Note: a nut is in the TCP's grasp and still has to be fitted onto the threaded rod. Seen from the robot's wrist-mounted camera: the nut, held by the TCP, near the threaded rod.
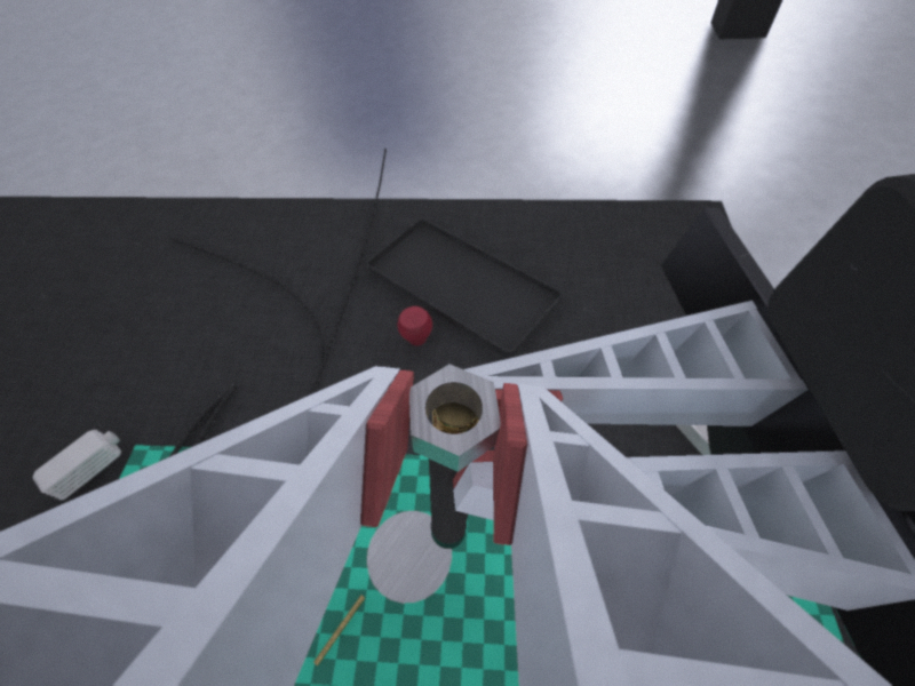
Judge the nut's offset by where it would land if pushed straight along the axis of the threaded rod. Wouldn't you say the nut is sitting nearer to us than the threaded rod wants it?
Yes
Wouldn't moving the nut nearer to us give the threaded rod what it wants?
No
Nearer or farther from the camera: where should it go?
farther
